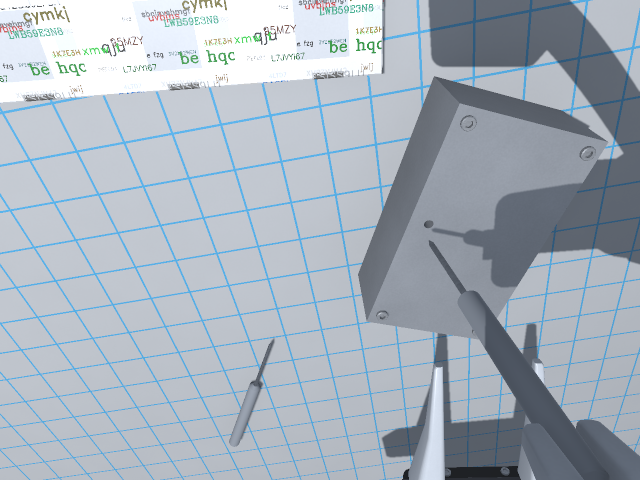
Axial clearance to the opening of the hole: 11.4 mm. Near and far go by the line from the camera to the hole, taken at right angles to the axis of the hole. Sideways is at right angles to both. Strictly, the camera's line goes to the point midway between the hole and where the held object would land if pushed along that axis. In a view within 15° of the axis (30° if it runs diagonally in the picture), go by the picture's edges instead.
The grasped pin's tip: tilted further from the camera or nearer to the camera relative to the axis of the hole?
Further
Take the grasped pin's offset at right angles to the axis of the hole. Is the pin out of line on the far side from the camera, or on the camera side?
On the camera side, 1 mm.
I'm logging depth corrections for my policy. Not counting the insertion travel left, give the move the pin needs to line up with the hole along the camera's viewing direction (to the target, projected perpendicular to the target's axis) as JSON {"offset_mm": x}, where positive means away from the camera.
{"offset_mm": 1}
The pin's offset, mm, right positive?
-2 mm
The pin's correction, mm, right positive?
2 mm
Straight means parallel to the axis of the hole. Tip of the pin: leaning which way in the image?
Left
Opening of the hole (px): [428, 224]
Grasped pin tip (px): [429, 240]
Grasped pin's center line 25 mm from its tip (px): [452, 275]
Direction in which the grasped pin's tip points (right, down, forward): [-0.09, -0.45, 0.89]
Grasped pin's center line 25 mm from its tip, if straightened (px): [447, 283]
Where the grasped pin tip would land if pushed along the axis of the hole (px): [422, 224]
